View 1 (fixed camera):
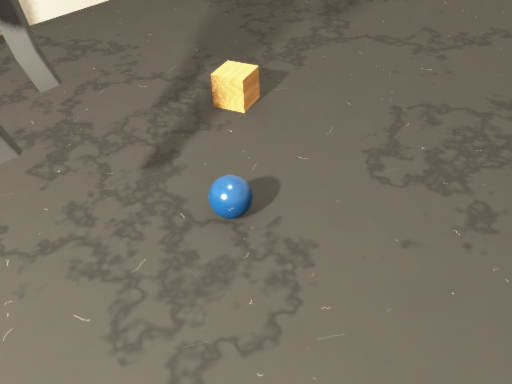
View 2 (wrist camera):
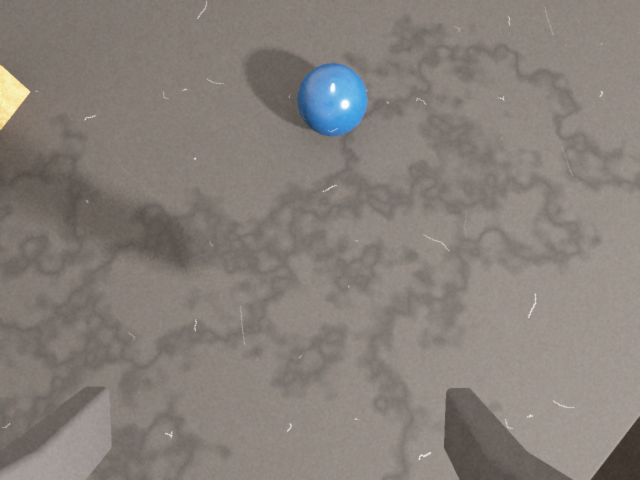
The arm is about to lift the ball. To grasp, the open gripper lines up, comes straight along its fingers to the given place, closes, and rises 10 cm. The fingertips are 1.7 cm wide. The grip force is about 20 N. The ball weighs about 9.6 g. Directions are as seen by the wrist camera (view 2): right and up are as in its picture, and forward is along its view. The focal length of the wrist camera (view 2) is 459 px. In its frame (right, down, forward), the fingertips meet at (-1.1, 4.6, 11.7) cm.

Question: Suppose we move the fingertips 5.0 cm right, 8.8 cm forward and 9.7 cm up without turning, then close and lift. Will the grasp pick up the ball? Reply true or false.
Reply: false

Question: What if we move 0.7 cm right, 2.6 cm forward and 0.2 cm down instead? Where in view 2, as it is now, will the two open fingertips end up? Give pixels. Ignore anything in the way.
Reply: (171, 393) and (445, 394)

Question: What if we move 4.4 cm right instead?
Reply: (282, 418) and (615, 420)
